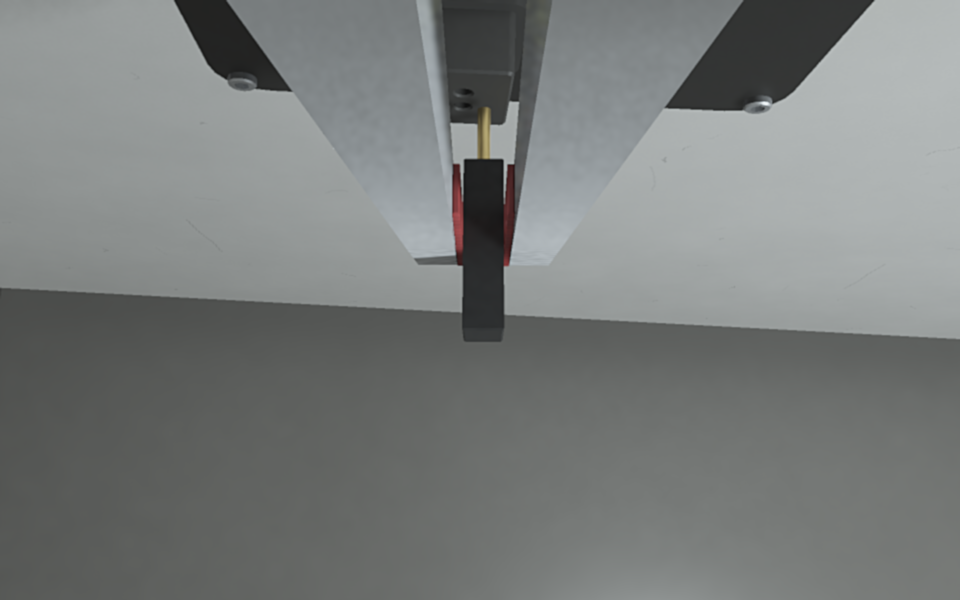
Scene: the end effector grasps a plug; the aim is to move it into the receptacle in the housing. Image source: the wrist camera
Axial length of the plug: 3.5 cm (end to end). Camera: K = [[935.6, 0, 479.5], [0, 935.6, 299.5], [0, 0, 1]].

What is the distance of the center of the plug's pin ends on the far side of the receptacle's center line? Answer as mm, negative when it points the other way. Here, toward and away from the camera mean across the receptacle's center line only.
2.5
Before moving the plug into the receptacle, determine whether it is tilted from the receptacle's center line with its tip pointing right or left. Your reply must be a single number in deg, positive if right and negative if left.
-1
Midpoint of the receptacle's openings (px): [462, 100]
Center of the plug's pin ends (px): [483, 116]
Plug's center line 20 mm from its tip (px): [483, 239]
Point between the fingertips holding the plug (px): [483, 245]
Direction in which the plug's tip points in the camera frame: [0.00, -0.98, 0.20]
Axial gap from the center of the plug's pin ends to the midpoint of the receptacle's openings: 1.5 mm
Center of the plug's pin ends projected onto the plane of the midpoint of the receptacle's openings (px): [484, 107]
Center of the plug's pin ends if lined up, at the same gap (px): [462, 108]
